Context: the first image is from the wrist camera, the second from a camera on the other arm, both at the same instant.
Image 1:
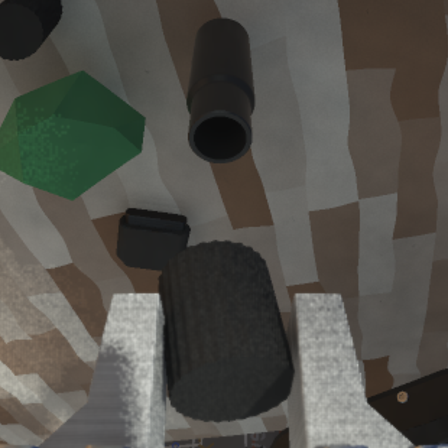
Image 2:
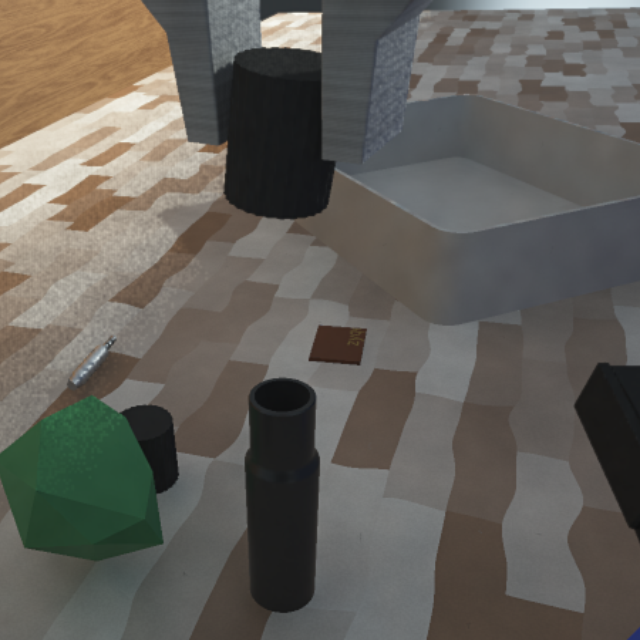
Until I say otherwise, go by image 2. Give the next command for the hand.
Tilt the held lid's back end 7° left and 4° away from the camera, pivoting on its leading end. Move the held lid 1 mm right and 1 mm away from the camera. Then push it straight on.
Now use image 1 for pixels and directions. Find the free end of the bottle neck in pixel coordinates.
(220, 138)
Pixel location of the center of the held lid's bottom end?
(213, 280)
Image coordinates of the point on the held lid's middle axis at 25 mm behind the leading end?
(232, 387)
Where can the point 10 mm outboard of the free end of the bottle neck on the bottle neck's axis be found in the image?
(219, 158)
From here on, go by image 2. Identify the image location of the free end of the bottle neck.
(282, 395)
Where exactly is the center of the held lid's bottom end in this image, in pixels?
(276, 196)
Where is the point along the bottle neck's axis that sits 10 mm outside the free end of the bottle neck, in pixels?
(282, 362)
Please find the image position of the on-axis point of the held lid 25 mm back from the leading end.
(292, 69)
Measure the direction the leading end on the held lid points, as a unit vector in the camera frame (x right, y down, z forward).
[-0.06, 0.75, 0.66]
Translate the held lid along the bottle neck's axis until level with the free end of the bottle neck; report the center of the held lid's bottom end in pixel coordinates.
(277, 396)
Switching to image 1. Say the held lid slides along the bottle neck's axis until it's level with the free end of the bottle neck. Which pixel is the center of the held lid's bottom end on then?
(217, 142)
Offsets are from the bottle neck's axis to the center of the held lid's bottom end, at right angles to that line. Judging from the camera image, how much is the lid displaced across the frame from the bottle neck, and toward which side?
1 mm toward the left
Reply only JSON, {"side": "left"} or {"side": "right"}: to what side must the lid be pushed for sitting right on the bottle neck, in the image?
{"side": "right"}
